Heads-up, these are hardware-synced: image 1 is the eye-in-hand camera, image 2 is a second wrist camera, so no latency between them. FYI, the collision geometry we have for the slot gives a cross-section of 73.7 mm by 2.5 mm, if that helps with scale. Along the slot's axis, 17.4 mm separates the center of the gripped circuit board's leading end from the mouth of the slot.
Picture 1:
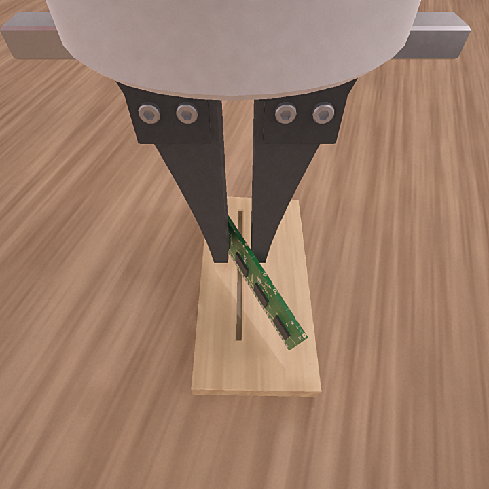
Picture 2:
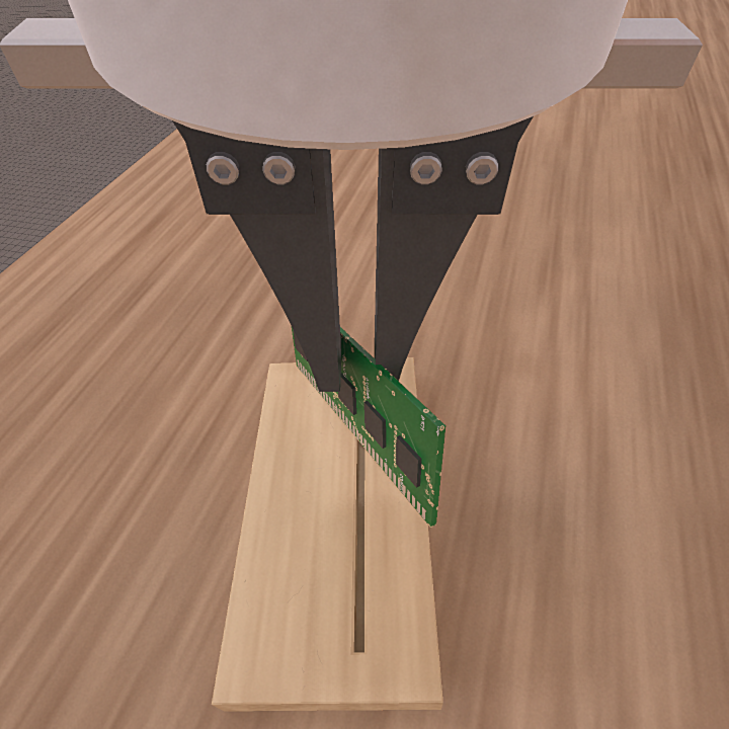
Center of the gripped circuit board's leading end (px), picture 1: (243, 274)
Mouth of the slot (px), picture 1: (240, 267)
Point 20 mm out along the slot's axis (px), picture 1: (242, 244)
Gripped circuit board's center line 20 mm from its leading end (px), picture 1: (244, 257)
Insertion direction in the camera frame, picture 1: [-0.07, 0.57, 0.82]
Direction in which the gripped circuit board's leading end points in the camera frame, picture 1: [-0.03, 0.40, 0.92]
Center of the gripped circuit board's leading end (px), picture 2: (354, 431)
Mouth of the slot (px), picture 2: (360, 506)
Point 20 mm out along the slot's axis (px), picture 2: (354, 471)
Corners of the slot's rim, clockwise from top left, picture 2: (357, 405), (364, 405), (364, 648), (353, 648)
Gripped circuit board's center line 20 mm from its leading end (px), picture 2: (350, 375)
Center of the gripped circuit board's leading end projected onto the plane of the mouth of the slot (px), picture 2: (358, 463)
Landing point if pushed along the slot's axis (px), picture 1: (240, 292)

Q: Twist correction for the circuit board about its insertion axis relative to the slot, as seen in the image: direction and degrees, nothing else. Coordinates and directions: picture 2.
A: clockwise 32°

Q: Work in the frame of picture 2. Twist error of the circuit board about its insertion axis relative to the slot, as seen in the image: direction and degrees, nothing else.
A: counterclockwise 32°

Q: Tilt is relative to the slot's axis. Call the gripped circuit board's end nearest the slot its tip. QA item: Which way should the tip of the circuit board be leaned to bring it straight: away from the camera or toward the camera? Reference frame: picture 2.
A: The tip should be leaned 11° away from the camera.

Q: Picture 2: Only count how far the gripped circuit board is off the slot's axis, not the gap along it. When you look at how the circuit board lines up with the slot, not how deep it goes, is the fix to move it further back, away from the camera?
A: No

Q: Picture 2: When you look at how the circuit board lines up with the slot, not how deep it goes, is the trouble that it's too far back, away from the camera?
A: Yes

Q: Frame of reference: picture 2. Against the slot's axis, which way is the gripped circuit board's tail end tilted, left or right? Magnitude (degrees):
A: Right, 4°

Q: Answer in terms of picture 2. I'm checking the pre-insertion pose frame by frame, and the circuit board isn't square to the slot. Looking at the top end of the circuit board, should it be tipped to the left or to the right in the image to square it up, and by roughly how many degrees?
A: To the left, about 4°

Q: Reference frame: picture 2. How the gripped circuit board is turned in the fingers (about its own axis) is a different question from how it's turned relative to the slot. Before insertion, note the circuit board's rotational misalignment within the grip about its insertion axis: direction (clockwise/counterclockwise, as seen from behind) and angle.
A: Counterclockwise, 31°

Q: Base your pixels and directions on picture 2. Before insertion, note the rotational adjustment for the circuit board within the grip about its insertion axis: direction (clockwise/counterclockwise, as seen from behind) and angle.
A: Clockwise, 31°

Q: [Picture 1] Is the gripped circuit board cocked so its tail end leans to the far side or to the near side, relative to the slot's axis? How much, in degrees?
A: Near side, 12°
